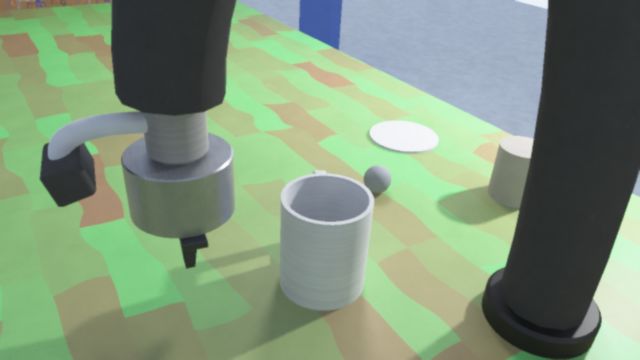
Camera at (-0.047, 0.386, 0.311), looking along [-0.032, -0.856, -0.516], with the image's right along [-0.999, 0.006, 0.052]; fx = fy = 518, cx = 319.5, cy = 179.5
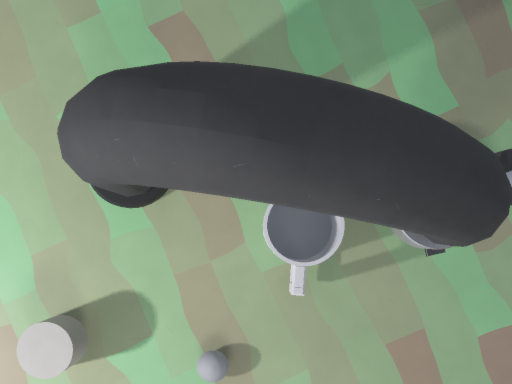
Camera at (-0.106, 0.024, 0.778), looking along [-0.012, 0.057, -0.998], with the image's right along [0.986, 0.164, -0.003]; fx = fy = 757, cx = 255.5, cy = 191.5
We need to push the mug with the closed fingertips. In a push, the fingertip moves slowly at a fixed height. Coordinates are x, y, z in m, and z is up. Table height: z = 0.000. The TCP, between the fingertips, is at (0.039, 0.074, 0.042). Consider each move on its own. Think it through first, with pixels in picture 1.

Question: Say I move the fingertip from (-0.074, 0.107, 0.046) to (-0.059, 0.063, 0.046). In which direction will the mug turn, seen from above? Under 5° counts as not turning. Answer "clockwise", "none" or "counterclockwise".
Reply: Center of mass: (323, 241)
Path: (336, 295) to (315, 255)
Looking along the push, its line passes 0.016 m left of the center of mass.
Pushing on the left turns it clockwise.
Answer: clockwise

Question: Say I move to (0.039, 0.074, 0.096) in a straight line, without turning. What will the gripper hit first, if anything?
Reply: Path of the gripper's tip: (189, 264) to (183, 206)
Height above the table: 0.042 m to 0.096 m
Nothing is in the way.
Answer: Nothing

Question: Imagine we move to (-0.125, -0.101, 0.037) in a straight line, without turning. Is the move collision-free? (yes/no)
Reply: Path of the gripper's tip: (189, 264) to (376, 166)
Height above the table: 0.042 m to 0.037 m
After 0.073 m, the body of the gripper hits the mug at (285, 207).
Answer: no

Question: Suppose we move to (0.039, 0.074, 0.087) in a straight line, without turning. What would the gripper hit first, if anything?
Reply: Path of the gripper's tip: (189, 264) to (184, 216)
Height above the table: 0.042 m to 0.087 m
Nothing is in the way.
Answer: Nothing
